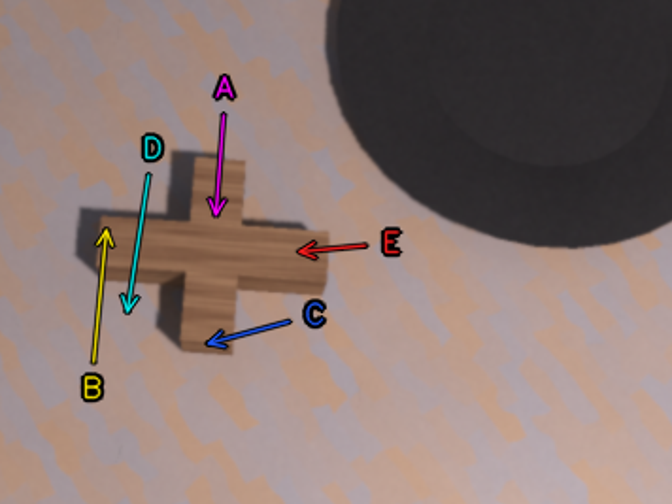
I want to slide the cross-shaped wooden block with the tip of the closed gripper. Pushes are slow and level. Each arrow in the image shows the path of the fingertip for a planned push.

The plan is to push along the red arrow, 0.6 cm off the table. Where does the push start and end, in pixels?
From (365, 245) to (299, 251)

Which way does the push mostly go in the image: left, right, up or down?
left

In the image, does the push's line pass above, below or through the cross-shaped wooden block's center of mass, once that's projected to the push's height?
Through it

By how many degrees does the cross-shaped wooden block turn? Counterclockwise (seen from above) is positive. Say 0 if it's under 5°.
0
